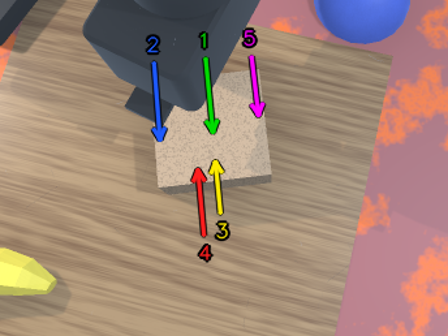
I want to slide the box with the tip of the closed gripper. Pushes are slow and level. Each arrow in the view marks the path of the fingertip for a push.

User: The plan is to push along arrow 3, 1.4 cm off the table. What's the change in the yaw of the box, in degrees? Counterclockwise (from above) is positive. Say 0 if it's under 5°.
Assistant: 0
